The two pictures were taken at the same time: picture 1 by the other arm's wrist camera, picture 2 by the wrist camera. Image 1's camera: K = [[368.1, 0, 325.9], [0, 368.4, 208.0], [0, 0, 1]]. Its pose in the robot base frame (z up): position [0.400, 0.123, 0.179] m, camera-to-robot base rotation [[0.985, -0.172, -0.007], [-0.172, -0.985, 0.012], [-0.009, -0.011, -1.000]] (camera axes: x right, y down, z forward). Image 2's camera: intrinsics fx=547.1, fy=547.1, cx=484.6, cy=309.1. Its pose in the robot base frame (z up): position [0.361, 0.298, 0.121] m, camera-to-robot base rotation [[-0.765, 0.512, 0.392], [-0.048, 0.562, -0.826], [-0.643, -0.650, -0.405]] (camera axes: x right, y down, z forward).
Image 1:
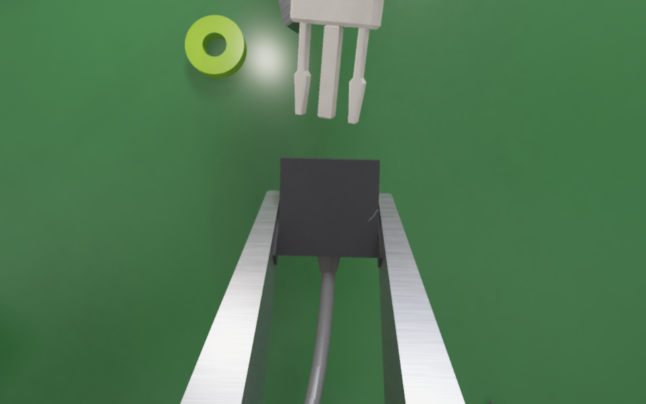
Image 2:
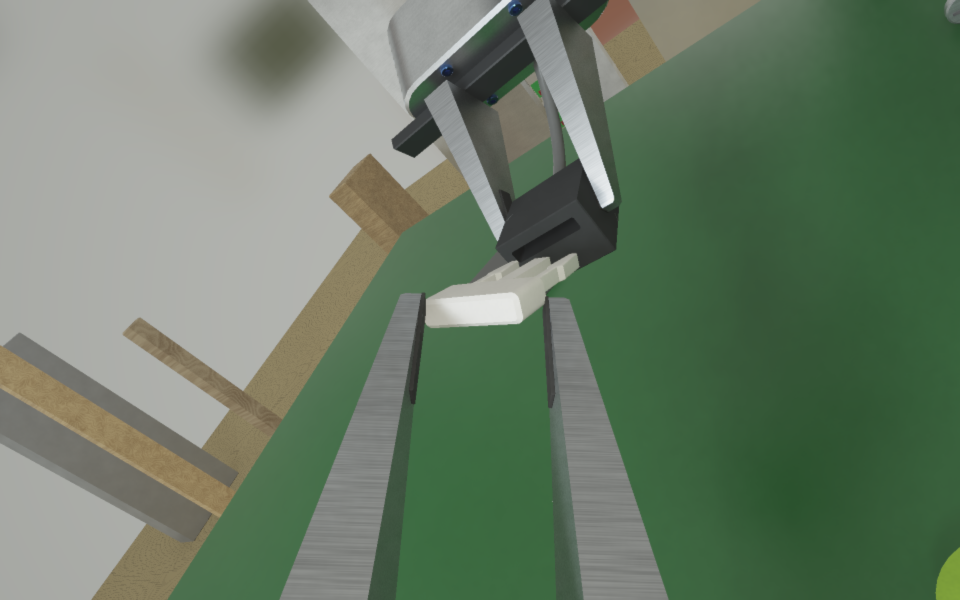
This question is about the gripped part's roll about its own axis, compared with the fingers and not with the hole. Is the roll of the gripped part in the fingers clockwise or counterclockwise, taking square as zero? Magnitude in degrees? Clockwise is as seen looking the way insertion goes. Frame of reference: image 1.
Counterclockwise, 17°
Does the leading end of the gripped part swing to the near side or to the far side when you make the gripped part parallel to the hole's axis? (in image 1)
Near side
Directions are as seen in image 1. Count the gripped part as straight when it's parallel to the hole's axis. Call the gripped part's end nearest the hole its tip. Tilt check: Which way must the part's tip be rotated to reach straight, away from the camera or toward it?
The tip must be rotated 24° toward the camera.
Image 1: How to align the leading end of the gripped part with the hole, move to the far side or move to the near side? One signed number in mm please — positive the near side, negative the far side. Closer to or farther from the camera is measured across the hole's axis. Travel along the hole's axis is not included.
0
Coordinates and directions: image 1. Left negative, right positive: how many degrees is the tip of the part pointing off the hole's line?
-4°
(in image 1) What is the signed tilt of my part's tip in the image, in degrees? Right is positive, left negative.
-4°
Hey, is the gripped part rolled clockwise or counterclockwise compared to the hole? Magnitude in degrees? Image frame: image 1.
Clockwise, 19°
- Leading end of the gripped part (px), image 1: (326, 117)
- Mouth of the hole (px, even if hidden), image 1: (331, 160)
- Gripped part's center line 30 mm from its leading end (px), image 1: (334, 20)
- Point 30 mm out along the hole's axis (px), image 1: (333, 72)
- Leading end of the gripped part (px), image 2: (544, 264)
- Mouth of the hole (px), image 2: (545, 241)
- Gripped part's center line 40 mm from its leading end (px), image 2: (473, 308)
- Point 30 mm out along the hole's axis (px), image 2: (530, 299)
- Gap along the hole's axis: 15 mm
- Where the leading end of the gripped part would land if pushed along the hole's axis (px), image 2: (550, 238)
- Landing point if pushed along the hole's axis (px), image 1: (325, 160)
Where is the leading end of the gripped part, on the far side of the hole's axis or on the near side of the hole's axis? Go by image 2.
Near side
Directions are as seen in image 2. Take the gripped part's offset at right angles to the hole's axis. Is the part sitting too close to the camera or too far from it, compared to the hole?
Too close
